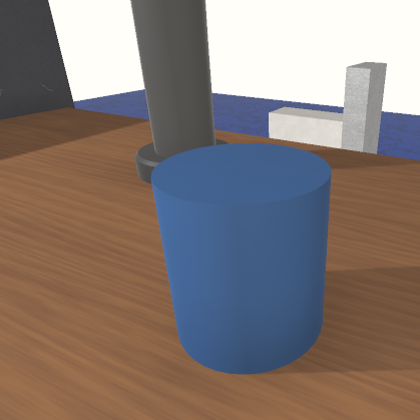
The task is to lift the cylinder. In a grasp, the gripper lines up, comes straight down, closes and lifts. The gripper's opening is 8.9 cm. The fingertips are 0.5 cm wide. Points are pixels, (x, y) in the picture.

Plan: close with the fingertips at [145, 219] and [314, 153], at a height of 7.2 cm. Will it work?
Yes.
